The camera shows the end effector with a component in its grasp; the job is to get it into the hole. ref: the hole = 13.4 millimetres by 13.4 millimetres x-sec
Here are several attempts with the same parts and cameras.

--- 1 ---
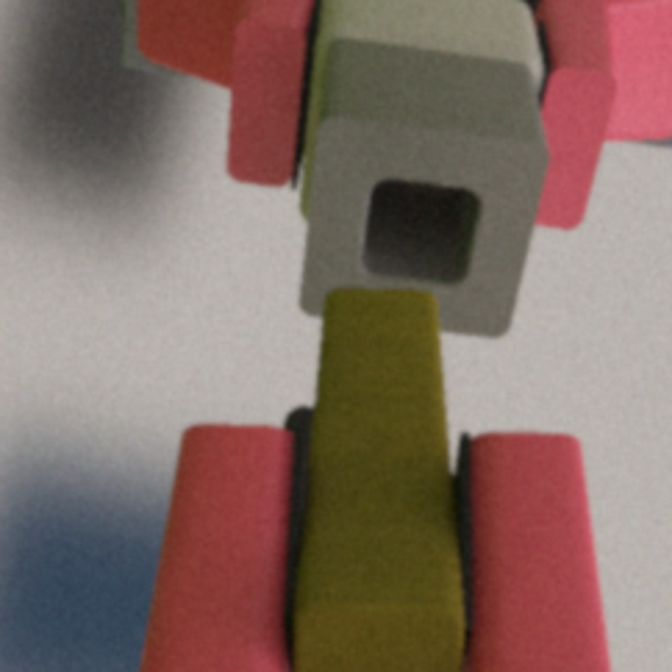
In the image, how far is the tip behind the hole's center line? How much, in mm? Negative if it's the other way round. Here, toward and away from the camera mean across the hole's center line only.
1.3

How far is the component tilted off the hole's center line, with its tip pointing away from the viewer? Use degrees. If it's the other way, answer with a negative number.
7

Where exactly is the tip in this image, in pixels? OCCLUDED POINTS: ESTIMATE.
(379,338)

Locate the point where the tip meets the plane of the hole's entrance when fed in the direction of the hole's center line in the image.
(381,243)

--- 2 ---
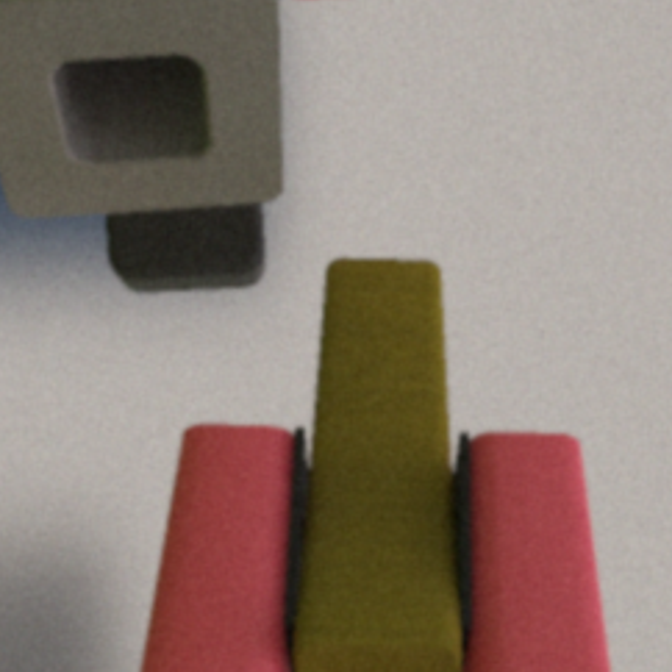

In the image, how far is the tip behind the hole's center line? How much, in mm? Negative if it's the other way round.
25.4

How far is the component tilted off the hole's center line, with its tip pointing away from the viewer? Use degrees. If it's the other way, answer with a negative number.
23

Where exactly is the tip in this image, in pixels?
(382,306)

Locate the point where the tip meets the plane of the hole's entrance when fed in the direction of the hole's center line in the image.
(374,255)

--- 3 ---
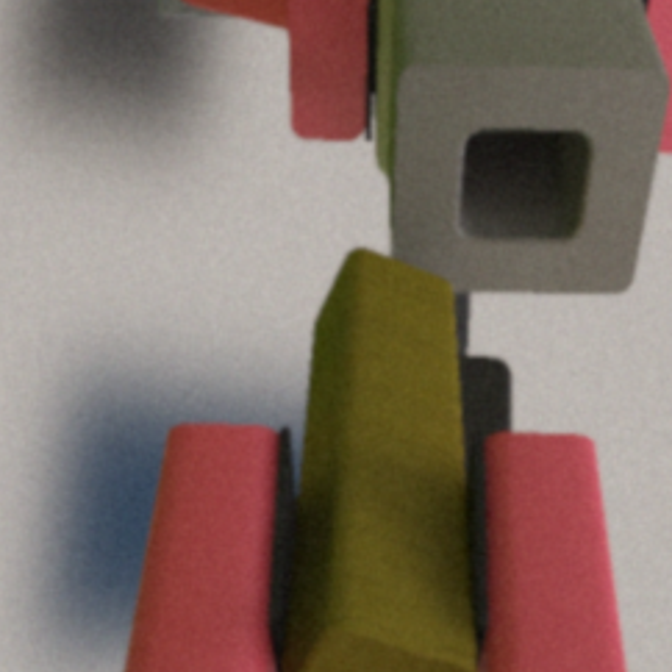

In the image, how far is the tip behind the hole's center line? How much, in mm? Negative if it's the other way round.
9.4

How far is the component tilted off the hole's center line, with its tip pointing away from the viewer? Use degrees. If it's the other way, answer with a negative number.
5

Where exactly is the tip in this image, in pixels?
(382,306)

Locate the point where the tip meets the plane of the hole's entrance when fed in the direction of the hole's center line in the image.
(381,274)
